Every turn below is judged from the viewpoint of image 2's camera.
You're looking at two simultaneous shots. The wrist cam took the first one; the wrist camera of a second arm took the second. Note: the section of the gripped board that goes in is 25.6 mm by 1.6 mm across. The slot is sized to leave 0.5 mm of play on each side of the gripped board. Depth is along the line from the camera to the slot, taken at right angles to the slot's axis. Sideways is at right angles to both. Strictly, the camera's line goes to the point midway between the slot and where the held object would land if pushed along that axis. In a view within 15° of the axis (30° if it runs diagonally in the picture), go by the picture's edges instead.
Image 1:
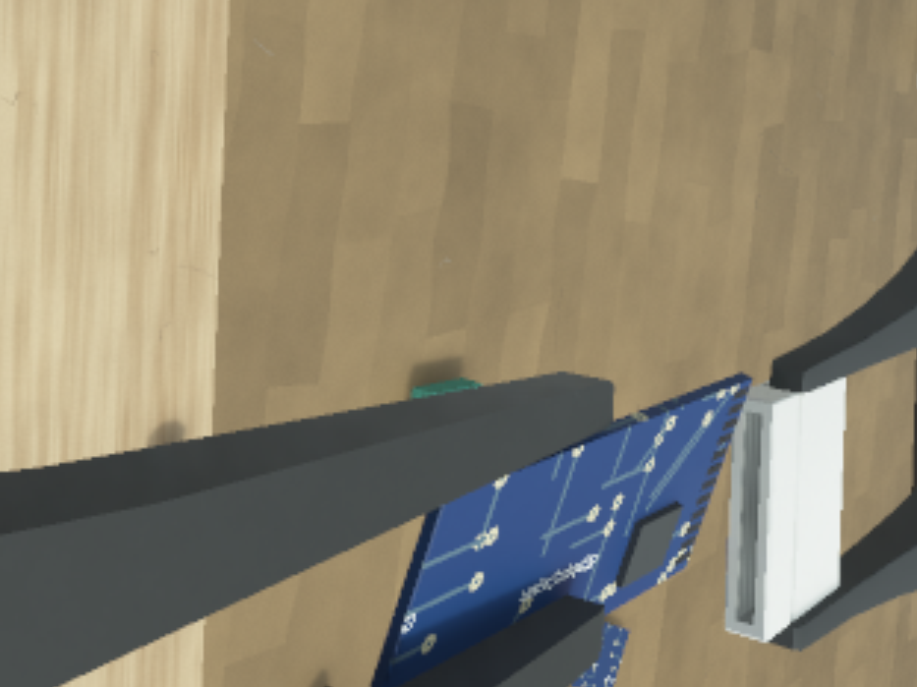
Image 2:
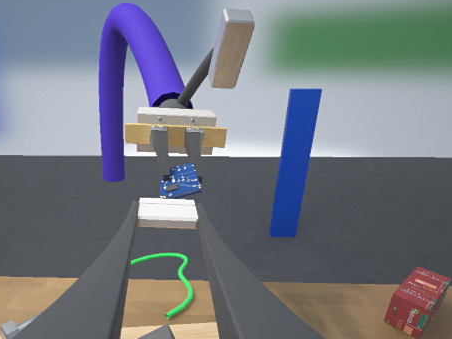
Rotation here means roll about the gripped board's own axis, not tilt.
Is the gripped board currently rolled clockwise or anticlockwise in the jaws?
anticlockwise

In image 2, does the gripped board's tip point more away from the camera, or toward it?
toward
